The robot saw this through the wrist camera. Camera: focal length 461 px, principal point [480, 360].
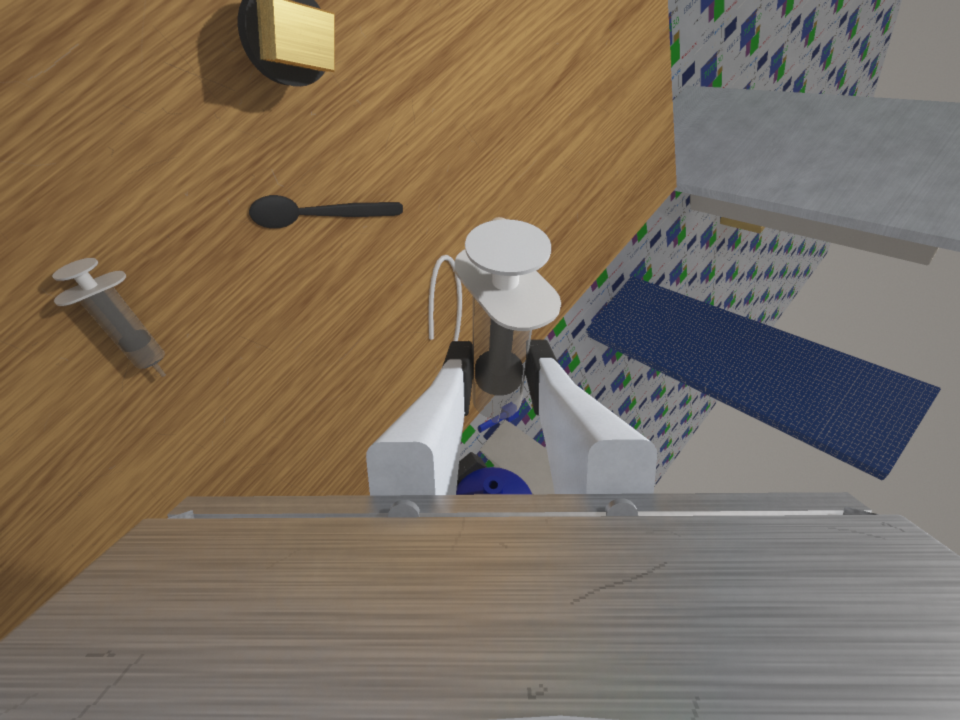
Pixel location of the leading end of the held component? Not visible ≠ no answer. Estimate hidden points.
[495, 419]
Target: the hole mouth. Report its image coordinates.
[493, 484]
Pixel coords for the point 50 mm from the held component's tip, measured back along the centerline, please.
[500, 351]
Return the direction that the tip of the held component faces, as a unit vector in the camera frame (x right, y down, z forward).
[-0.01, 0.64, 0.77]
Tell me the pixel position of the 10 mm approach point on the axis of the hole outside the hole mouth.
[493, 476]
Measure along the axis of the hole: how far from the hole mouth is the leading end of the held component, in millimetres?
65.3 mm
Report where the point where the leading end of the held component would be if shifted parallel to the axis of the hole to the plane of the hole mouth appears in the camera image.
[493, 484]
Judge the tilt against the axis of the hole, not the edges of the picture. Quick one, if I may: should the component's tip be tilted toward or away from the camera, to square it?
Toward
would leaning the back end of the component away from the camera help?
yes
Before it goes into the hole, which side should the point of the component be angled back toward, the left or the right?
It should be angled back toward the right.
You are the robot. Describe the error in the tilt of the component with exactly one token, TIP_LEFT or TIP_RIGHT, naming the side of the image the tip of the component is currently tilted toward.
TIP_LEFT
